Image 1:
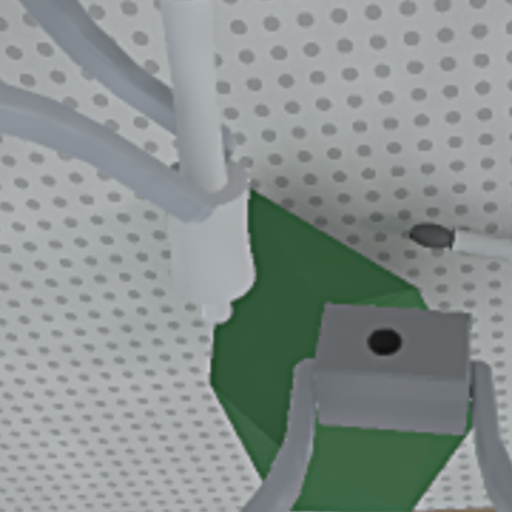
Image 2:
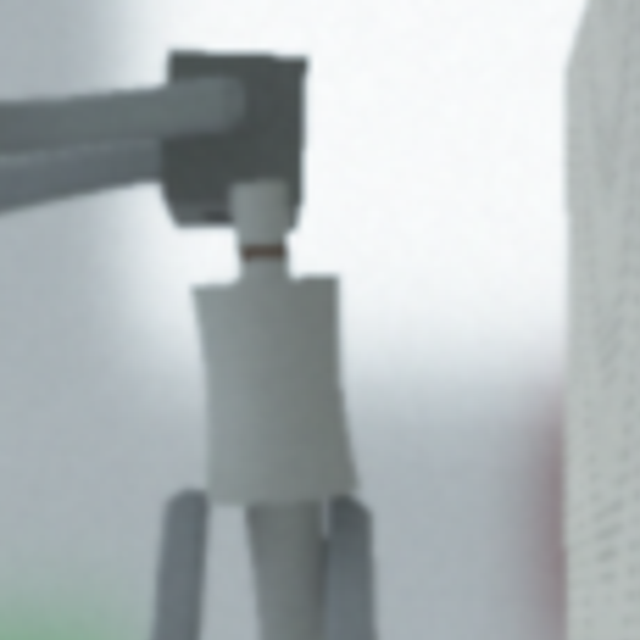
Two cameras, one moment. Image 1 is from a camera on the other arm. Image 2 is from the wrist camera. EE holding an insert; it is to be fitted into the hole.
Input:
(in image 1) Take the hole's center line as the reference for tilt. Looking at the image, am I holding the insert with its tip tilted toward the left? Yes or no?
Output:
Yes

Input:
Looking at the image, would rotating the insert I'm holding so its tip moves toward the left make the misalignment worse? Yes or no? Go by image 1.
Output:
Yes

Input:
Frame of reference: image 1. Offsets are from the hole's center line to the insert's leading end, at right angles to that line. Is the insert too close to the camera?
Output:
No.

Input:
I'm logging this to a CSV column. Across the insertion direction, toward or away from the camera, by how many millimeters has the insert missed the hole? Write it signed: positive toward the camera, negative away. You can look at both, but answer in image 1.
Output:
-11

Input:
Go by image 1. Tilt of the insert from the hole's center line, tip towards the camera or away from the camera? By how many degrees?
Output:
towards, 6°

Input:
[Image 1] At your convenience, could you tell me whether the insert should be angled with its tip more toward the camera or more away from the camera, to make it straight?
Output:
Away

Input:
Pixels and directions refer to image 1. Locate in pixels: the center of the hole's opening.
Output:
(384, 341)

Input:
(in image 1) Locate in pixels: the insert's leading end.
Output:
(217, 313)

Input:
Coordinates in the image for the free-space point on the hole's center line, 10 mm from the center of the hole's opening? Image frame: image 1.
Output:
(384, 302)

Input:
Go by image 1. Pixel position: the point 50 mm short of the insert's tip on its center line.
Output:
(190, 49)

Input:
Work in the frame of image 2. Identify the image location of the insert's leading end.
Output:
(257, 184)

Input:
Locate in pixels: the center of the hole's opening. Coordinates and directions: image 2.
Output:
(228, 217)

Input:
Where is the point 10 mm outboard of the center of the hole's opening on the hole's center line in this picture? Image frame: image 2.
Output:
(224, 309)

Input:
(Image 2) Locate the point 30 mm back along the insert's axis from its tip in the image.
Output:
(284, 517)

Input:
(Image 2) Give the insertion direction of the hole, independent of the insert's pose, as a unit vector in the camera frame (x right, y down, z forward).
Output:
[0.04, -0.99, 0.12]

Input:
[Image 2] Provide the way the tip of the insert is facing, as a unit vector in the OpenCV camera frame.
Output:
[-0.08, -0.99, 0.07]

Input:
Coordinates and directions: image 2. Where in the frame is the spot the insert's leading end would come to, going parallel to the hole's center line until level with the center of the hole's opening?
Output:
(257, 179)

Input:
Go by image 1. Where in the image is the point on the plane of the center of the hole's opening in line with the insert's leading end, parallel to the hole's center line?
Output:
(217, 315)

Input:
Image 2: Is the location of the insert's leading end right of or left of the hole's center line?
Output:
right

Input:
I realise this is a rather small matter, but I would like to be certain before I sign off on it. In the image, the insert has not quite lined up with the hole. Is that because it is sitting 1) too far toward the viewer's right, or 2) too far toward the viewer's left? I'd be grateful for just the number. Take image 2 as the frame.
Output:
1
